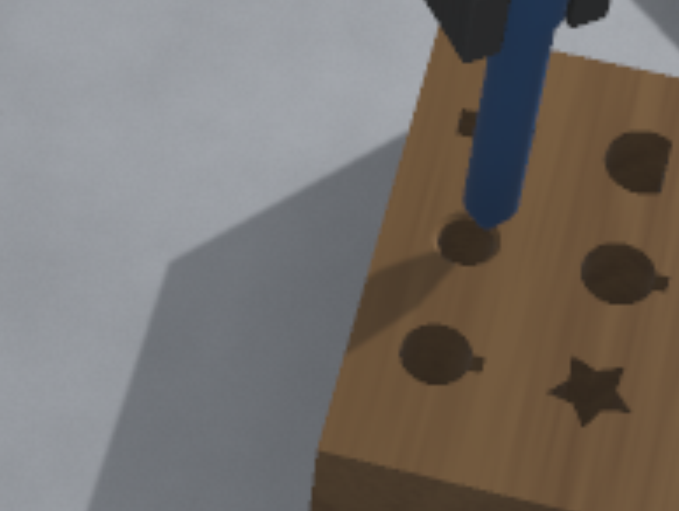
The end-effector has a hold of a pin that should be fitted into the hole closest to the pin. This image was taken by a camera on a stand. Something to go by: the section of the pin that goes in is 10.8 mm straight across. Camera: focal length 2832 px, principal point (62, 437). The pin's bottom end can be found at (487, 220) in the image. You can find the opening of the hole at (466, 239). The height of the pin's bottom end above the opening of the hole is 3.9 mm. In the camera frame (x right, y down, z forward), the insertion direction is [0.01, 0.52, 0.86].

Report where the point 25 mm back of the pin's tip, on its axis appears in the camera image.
(502, 141)

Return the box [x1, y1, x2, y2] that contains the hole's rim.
[438, 216, 495, 262]

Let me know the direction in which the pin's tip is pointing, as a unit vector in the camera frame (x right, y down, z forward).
[0.01, 0.53, 0.85]

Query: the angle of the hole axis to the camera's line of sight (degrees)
36

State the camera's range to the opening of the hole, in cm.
55.8 cm

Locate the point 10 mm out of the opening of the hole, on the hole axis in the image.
(472, 209)

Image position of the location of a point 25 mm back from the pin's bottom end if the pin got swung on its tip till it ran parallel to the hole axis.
(502, 142)

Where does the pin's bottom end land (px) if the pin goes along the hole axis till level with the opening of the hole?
(484, 232)

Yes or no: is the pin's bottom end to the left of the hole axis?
no

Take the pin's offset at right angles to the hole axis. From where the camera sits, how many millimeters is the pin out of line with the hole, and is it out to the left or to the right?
3.2 mm, to the right

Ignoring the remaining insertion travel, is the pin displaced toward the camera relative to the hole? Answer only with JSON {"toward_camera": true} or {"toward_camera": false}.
{"toward_camera": false}

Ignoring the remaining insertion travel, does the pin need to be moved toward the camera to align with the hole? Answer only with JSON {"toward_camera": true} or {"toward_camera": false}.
{"toward_camera": true}

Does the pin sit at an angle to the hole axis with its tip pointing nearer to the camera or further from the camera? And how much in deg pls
1° nearer

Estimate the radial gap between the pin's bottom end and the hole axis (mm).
3.9

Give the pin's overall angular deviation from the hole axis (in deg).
1
